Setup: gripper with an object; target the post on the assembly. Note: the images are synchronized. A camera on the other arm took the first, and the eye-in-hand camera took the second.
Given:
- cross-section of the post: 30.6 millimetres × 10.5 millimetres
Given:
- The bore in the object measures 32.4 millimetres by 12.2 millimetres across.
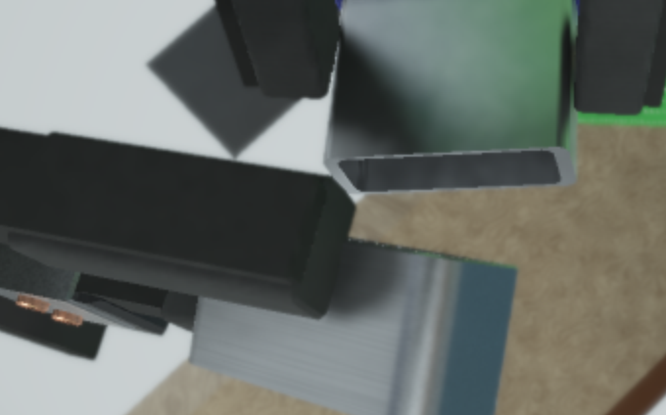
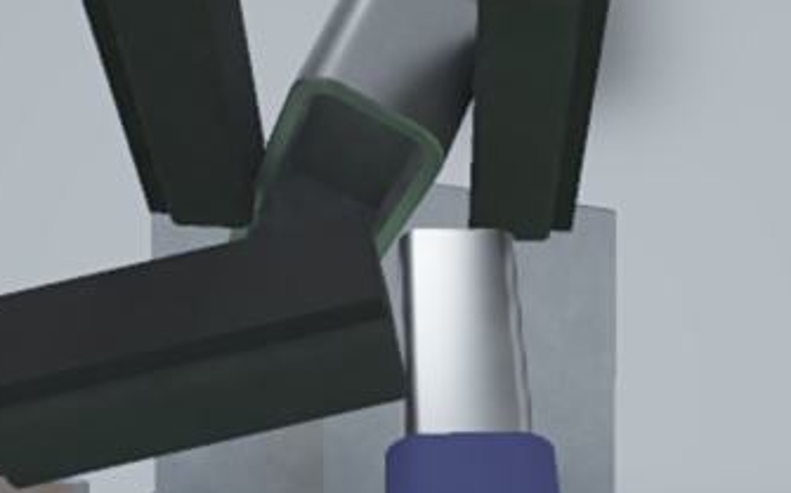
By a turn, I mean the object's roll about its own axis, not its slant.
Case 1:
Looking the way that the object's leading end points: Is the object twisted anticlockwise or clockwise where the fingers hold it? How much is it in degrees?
21° anticlockwise
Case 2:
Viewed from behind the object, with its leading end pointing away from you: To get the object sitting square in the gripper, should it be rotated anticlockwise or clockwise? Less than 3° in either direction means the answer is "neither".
Clockwise
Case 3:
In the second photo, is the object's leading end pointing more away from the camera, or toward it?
Toward
